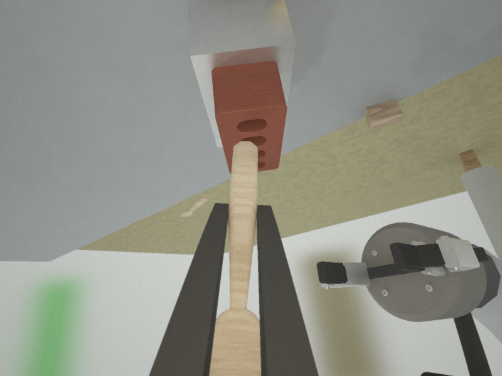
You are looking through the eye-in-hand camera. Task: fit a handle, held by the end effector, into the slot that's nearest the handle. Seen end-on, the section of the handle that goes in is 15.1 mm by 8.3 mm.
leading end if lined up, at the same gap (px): (255, 145)
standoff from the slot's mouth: 0.0154 m
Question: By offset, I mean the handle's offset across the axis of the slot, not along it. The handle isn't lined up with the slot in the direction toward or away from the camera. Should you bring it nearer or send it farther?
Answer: Farther
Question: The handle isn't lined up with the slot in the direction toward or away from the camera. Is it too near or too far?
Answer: Too near
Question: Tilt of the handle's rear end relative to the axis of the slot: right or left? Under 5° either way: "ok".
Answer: left
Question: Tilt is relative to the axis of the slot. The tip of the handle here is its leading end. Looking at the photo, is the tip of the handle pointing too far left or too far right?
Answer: It's pointing too far right.
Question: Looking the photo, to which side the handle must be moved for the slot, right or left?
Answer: Right
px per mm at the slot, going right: 1.5
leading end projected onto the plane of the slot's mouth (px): (243, 123)
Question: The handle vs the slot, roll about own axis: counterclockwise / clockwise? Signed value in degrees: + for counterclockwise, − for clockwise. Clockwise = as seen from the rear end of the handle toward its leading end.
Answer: -5
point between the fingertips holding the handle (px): (242, 209)
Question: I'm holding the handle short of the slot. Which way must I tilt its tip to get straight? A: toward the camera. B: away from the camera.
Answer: A
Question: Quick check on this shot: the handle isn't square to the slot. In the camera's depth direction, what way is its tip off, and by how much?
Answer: Away from the camera, 13°
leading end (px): (245, 144)
